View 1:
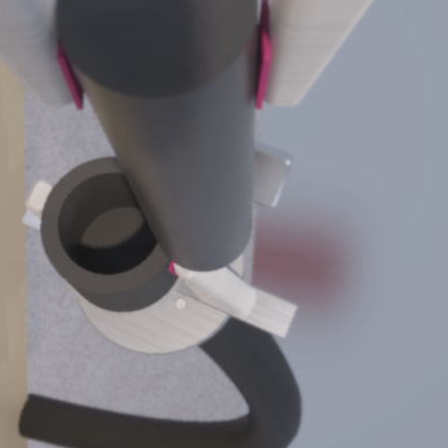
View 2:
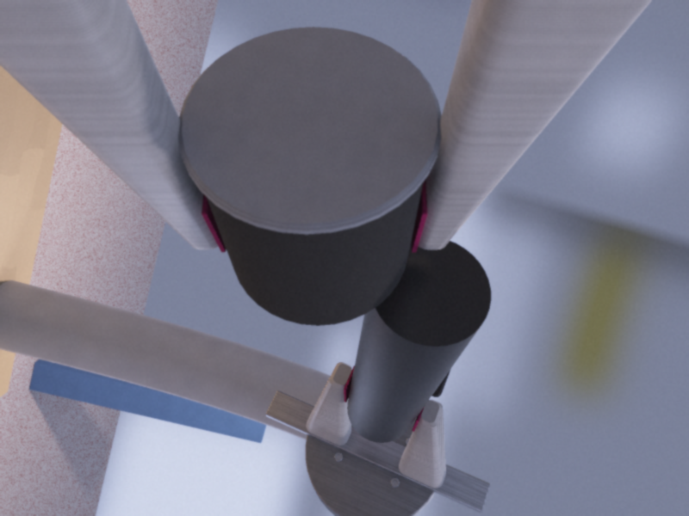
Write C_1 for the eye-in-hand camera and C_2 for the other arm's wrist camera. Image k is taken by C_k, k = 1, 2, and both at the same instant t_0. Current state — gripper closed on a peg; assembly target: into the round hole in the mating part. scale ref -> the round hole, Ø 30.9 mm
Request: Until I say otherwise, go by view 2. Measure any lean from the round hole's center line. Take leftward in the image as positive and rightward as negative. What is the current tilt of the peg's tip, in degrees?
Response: -2°
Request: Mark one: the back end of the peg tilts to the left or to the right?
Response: left
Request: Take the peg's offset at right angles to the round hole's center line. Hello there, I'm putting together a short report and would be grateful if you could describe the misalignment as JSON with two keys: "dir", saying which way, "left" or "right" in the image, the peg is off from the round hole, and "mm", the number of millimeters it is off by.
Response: {"dir": "right", "mm": 27}
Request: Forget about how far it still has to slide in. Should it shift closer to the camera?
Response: No
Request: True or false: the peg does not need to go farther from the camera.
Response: False
